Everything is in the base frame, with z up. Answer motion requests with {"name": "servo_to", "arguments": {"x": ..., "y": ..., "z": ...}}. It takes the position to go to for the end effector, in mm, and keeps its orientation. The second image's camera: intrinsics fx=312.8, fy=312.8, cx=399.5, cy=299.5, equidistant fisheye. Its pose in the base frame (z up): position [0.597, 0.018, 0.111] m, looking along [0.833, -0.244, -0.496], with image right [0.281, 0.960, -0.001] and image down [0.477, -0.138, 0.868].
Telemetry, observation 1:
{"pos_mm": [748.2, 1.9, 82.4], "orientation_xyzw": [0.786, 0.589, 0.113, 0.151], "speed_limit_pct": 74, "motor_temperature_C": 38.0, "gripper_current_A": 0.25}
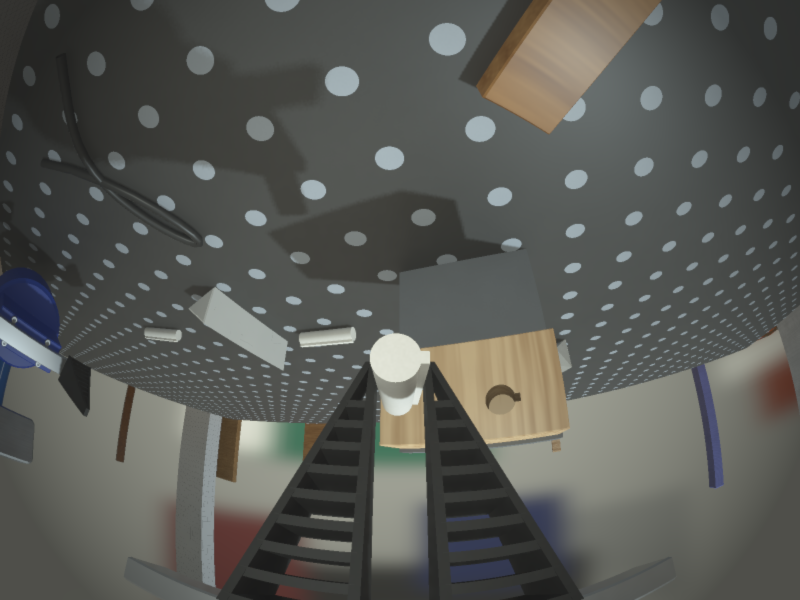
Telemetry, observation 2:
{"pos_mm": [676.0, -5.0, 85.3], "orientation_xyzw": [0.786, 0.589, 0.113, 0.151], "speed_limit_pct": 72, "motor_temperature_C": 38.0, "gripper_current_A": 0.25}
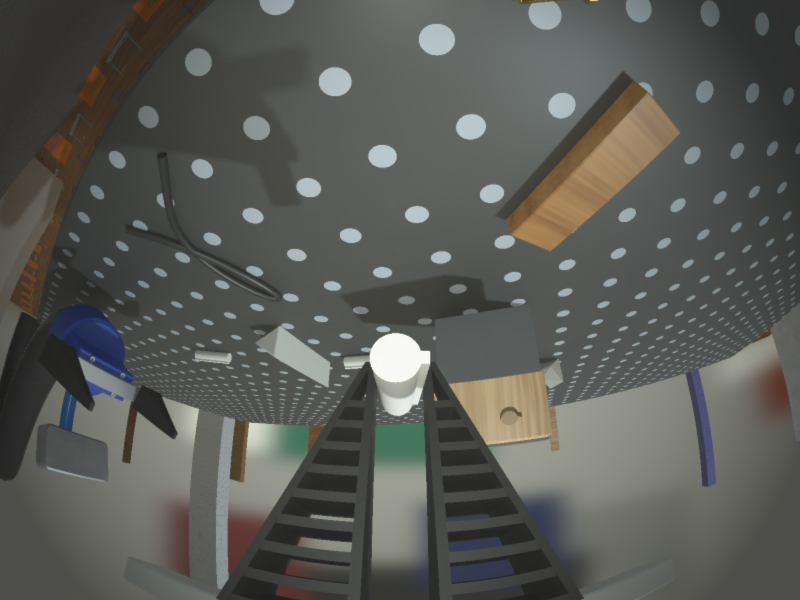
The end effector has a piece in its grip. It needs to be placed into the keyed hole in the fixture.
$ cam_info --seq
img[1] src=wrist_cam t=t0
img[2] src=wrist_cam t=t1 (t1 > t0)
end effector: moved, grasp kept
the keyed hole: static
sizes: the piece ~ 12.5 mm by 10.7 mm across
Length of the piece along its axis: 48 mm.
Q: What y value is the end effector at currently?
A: -5.0 mm
